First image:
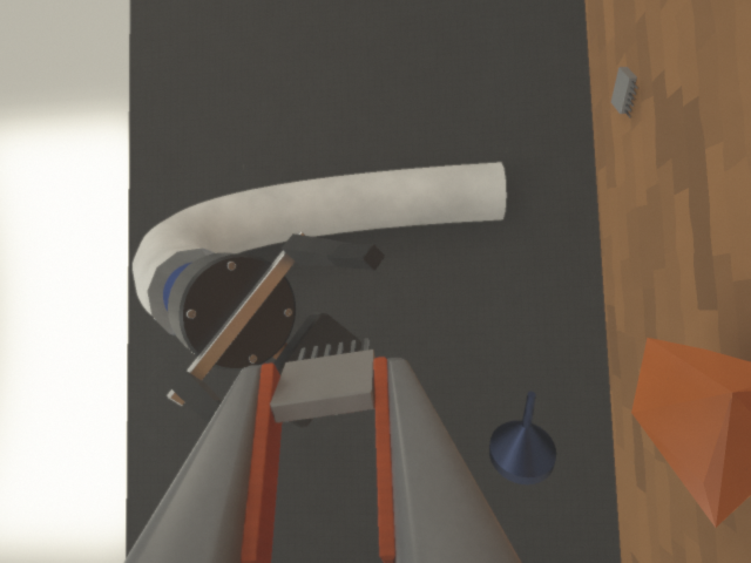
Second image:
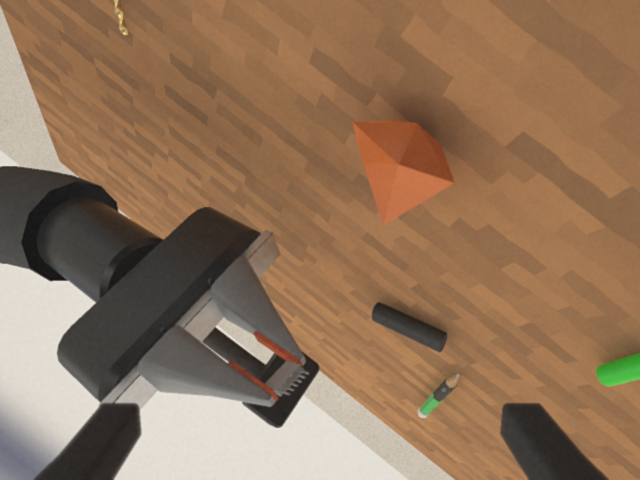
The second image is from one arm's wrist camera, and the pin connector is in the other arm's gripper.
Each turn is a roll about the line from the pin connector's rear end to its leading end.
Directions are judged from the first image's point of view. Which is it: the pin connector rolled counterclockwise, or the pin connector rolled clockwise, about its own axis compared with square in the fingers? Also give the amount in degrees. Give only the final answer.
6 degrees counterclockwise
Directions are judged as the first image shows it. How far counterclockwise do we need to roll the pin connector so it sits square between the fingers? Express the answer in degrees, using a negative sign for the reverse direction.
-6
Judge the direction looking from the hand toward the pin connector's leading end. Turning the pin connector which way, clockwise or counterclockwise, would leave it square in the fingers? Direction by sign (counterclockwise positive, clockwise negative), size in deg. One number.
-6
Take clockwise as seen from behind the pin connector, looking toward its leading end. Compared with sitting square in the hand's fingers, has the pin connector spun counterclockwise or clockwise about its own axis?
Counterclockwise
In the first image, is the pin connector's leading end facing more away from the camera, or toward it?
Away
